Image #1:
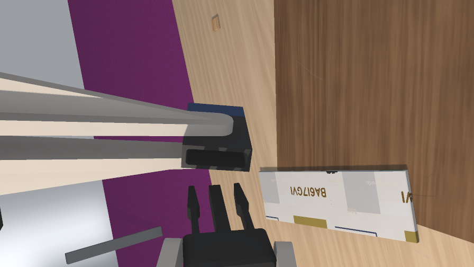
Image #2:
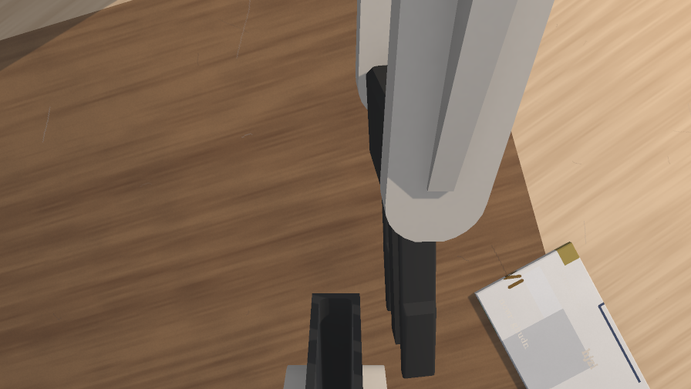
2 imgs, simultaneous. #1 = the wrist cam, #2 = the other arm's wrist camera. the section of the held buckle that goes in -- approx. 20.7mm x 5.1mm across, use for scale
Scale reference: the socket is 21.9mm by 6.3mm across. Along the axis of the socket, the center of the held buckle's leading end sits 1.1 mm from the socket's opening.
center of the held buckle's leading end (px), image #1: [214, 190]
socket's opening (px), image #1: [216, 158]
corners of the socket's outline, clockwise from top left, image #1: [186, 148], [248, 152], [245, 168], [185, 164]
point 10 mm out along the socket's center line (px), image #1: [217, 173]
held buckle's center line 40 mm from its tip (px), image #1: [229, 264]
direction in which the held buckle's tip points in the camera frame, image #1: [-0.16, -0.36, 0.92]
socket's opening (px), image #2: [335, 342]
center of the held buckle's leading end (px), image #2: [408, 336]
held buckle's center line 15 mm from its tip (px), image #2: [407, 264]
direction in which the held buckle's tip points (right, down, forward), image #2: [0.07, 0.88, 0.46]
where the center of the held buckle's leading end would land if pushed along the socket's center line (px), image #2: [407, 341]
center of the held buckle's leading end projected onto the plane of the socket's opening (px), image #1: [214, 188]
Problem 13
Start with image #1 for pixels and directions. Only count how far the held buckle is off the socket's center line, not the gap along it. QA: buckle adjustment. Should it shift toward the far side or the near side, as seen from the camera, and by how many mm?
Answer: Near side, 12.6 mm
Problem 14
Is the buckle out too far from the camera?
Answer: Yes
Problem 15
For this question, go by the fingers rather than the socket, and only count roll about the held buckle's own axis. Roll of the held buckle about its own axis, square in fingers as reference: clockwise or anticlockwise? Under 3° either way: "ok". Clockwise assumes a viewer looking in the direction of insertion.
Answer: ok
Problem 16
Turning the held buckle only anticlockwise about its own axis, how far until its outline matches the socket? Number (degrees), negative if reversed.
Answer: -5
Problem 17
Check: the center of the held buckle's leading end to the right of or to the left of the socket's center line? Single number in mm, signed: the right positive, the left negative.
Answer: -1.2
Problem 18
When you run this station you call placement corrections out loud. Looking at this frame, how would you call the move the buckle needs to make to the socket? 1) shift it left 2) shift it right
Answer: 2
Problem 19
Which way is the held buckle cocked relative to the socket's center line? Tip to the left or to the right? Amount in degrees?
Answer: left, 5°
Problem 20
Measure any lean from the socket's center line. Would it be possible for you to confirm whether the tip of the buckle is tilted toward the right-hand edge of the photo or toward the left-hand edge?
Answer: It is tilted toward the left-hand edge.
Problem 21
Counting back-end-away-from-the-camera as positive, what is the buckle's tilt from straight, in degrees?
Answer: -3 degrees
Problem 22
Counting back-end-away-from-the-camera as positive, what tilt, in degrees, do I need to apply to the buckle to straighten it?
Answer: 3 degrees
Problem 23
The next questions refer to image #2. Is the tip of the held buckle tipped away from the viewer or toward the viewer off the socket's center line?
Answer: toward
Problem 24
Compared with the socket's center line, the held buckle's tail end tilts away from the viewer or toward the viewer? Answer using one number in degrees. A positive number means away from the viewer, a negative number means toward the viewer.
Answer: 5
